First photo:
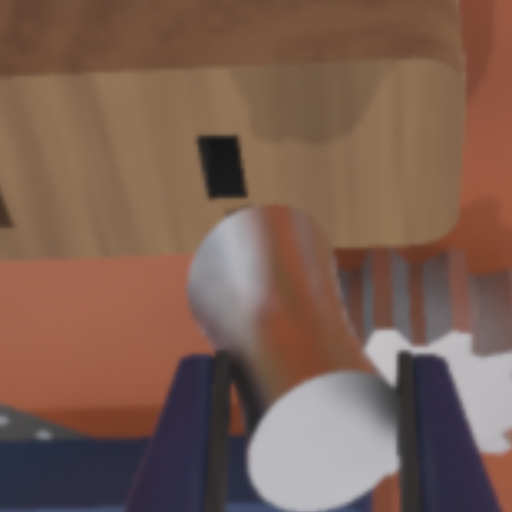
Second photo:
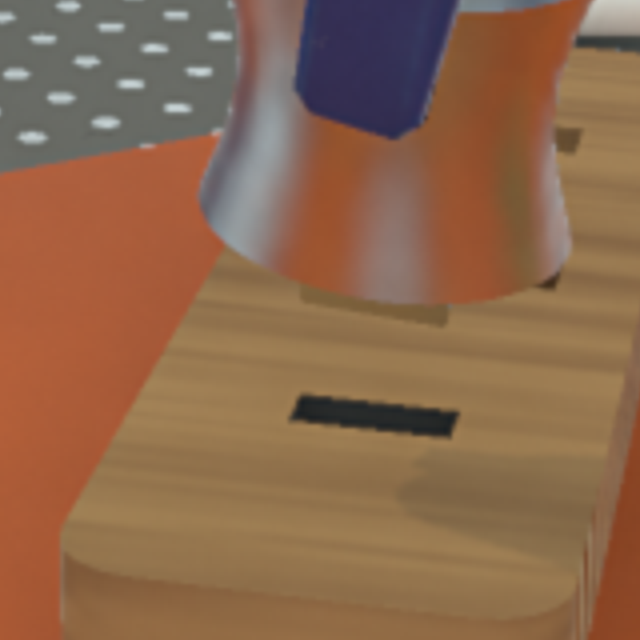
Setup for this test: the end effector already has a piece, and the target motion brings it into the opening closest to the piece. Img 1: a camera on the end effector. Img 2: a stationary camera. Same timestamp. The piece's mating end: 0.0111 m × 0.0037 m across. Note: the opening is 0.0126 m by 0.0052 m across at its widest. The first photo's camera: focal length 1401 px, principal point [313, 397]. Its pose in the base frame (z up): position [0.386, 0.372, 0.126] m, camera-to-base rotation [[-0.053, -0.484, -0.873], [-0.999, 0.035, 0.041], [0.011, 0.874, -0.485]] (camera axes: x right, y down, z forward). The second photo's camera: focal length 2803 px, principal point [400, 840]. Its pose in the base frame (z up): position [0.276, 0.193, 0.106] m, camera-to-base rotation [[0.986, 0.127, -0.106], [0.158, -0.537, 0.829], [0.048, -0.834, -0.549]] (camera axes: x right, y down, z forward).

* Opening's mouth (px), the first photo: [222, 167]
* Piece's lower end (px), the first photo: [242, 235]
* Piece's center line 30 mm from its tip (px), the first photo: [322, 430]
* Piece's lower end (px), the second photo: [377, 299]
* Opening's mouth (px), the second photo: [374, 416]
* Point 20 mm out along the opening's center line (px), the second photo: [386, 164]
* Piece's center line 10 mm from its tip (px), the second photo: [386, 192]
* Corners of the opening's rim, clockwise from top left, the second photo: [300, 393], [460, 411], [450, 439], [287, 421]
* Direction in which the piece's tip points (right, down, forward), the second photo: [-0.07, 0.61, 0.79]
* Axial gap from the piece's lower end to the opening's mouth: 10.6 mm
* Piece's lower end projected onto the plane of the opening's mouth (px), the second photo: [371, 430]
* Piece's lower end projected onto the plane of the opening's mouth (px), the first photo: [243, 166]
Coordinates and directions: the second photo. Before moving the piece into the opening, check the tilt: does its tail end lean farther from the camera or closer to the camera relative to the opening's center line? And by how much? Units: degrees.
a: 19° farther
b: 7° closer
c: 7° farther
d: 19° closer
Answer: d
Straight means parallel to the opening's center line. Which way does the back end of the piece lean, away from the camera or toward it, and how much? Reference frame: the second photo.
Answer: Toward the camera, 19 degrees.
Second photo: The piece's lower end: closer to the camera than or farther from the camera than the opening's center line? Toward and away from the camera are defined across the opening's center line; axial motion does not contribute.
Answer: Closer
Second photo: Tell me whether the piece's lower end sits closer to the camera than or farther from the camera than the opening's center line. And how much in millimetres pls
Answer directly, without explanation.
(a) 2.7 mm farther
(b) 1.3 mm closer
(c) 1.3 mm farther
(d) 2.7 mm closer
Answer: d
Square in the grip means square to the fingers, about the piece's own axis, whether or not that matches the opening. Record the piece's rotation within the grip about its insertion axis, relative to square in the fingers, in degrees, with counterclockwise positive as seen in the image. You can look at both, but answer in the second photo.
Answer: +4°
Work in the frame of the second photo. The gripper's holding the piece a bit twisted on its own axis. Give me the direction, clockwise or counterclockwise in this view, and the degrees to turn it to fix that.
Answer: Clockwise, 4°
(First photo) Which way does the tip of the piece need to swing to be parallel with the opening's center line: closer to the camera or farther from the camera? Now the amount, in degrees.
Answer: Closer, 7°
